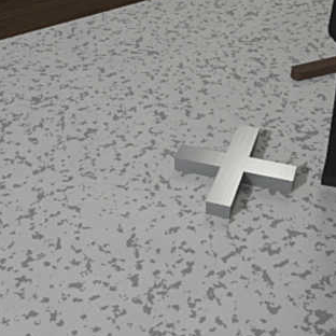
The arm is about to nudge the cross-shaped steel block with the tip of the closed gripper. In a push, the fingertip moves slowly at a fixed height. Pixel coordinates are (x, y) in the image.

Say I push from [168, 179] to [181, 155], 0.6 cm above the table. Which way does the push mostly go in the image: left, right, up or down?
up

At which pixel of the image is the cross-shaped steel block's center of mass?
[234, 168]

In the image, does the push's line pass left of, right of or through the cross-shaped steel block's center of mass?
Left of it

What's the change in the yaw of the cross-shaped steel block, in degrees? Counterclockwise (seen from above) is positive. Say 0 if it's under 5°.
-18
